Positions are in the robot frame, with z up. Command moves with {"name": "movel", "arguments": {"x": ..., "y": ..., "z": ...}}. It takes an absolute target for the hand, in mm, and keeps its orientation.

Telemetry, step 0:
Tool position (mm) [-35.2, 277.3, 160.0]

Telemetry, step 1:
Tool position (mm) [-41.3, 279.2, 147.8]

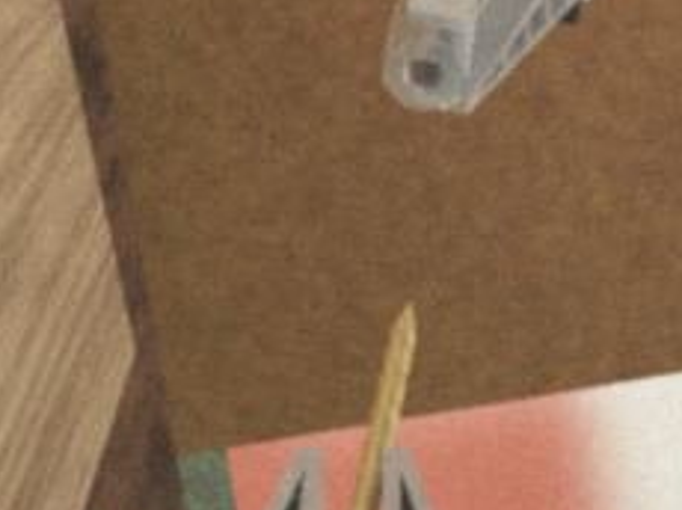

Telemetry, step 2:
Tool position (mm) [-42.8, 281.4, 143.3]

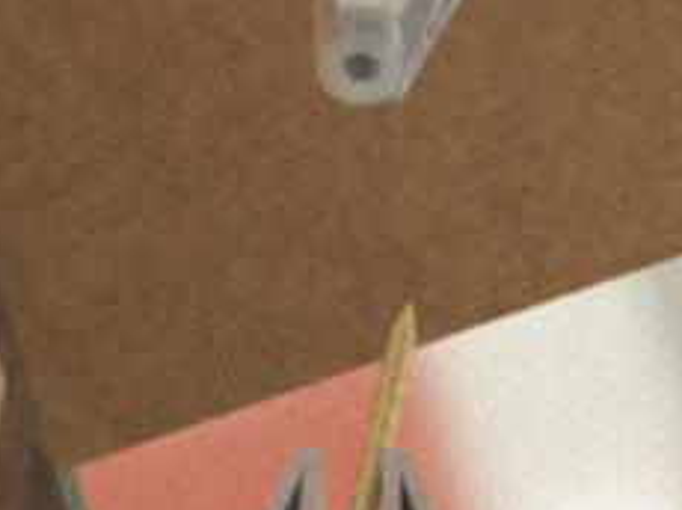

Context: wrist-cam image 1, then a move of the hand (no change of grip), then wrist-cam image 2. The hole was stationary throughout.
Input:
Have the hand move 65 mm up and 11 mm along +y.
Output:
{"name": "movel", "arguments": {"x": -42.8, "y": 292.4, "z": 208.3}}
